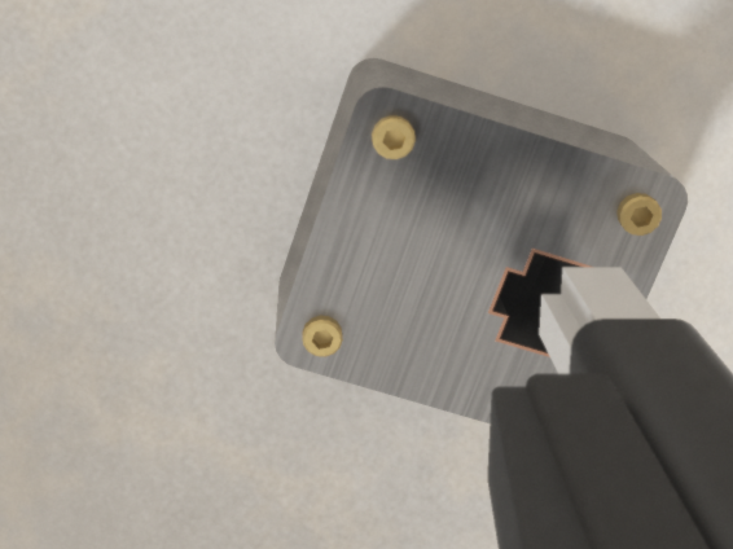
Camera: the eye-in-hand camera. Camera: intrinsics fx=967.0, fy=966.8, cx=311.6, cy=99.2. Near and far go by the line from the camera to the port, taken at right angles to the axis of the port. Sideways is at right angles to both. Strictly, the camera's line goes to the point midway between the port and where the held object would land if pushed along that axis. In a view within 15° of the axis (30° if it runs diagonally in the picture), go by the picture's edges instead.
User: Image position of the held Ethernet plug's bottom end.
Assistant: [587, 313]
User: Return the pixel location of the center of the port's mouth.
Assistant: [543, 304]
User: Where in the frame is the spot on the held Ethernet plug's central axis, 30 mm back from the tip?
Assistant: [688, 474]
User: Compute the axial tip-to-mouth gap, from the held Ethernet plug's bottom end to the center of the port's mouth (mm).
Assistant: 9.5 mm
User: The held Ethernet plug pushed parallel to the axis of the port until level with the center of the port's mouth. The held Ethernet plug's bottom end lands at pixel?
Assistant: [566, 278]
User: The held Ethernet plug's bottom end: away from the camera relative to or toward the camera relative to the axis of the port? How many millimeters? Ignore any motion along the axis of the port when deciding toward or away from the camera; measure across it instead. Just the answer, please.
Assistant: Toward, 1.6 mm
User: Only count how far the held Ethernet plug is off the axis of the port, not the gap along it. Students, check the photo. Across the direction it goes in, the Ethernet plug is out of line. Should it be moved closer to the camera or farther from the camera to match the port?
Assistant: Farther
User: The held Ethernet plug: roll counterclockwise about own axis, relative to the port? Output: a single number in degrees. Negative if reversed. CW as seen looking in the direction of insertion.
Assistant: 18
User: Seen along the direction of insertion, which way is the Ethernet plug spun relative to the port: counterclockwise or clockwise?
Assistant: It's spun counterclockwise.
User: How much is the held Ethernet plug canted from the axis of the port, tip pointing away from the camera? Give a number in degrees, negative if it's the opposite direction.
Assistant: 0
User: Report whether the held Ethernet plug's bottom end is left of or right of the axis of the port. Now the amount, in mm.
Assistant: Right, 4.0 mm
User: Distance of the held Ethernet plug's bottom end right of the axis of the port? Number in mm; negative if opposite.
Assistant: 4.0
